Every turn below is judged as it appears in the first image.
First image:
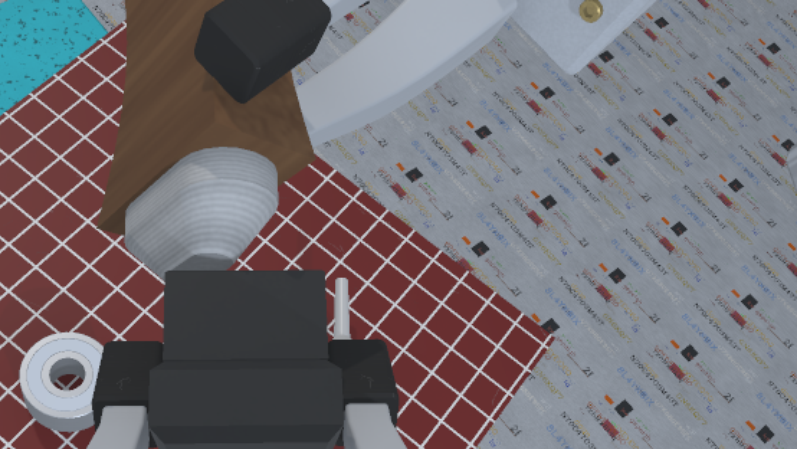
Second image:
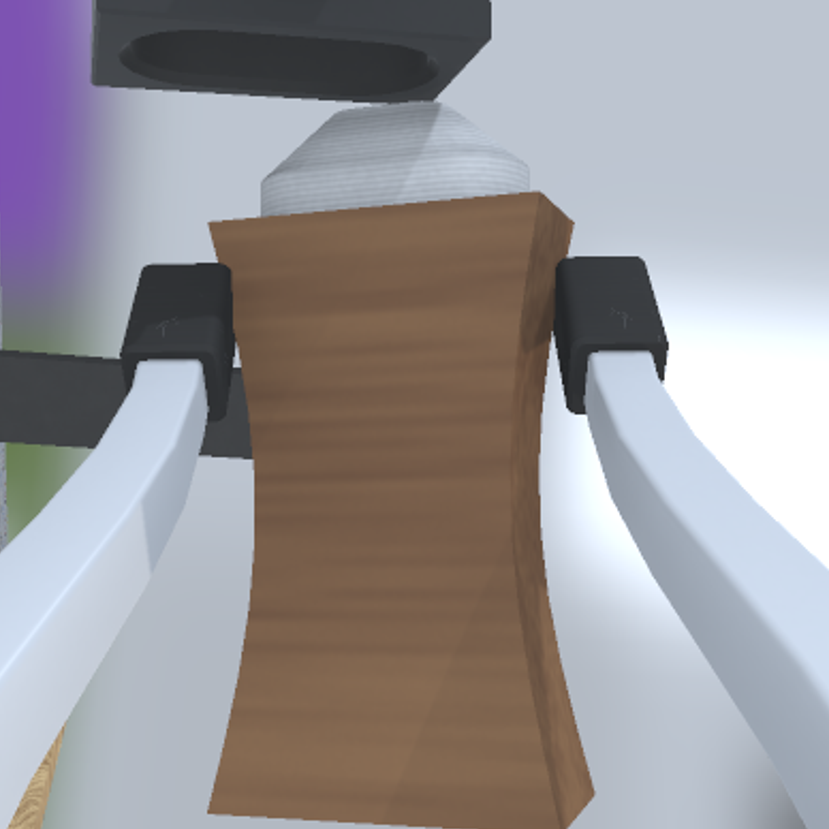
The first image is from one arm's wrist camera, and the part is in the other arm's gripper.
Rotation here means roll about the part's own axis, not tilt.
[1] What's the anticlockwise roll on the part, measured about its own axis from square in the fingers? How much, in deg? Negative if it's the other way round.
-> -19
